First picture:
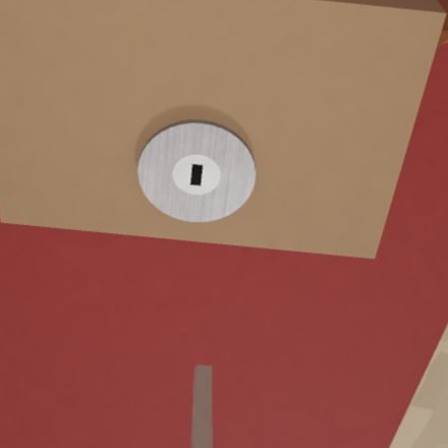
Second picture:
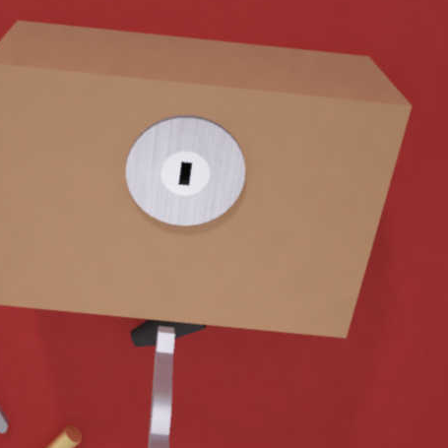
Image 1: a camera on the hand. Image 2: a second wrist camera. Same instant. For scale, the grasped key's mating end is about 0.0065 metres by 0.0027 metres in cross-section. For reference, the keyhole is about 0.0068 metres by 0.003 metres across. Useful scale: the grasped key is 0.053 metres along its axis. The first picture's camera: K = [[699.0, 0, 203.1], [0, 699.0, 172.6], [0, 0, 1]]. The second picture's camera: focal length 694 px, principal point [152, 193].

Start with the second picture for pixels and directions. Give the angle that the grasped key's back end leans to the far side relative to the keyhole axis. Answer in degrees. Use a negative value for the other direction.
10.5

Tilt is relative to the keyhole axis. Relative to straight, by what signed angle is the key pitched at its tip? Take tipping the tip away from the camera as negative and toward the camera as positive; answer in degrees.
+10.5°

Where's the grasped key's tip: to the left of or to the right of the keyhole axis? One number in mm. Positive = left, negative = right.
4.2

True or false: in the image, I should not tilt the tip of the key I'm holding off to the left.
False

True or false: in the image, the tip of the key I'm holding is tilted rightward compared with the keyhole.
True

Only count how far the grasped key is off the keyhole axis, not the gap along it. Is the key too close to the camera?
Yes.
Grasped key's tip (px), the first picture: [202, 369]
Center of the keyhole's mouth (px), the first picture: [196, 174]
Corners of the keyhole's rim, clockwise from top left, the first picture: [192, 163], [203, 164], [201, 186], [189, 185]
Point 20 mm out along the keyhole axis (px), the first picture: [192, 220]
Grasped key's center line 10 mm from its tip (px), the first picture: [201, 407]
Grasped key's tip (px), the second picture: [165, 330]
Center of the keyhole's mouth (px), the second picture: [185, 173]
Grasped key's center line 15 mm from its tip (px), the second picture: [161, 403]
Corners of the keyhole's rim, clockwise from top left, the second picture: [181, 161], [192, 162], [189, 185], [178, 184]
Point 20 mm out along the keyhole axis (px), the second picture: [186, 210]
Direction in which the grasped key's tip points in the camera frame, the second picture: [0.06, -0.61, 0.79]
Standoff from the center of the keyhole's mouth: 64.8 mm
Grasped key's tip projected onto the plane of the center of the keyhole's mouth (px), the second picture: [169, 171]
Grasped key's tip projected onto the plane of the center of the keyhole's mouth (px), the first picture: [212, 176]

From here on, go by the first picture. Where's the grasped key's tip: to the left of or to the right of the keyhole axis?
Right
